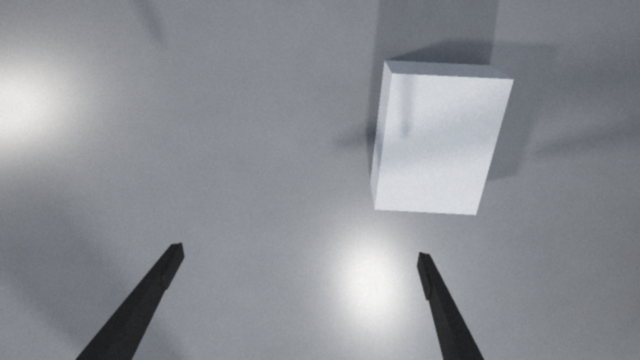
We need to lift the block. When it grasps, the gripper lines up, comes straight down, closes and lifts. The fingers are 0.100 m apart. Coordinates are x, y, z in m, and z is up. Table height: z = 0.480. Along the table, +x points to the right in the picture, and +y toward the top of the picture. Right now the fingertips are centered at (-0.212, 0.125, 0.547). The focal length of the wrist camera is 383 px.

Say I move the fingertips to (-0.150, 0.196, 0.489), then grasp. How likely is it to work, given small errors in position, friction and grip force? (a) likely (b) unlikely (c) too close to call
c
